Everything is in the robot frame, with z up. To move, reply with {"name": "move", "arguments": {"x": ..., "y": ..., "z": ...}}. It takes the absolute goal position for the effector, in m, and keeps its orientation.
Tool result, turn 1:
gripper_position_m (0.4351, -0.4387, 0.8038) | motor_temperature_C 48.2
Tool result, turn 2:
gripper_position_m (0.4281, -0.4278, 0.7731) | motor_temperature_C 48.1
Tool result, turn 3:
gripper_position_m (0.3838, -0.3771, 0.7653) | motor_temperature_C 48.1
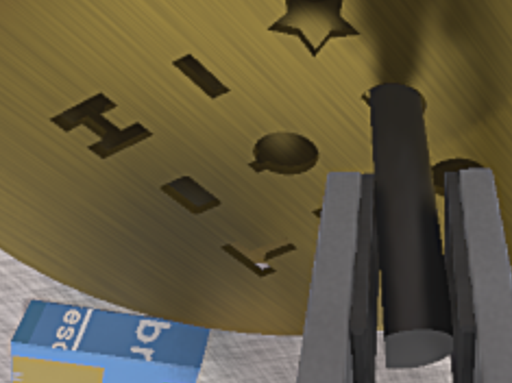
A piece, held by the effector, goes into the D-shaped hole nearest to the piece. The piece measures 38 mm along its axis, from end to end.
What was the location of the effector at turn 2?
(0.4281, -0.4278, 0.7731)

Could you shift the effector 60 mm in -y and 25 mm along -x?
{"name": "move", "arguments": {"x": 0.3588, "y": -0.4371, "z": 0.7653}}

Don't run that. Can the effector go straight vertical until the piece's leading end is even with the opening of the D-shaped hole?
{"name": "move", "arguments": {"x": 0.3838, "y": -0.3771, "z": 0.7604}}
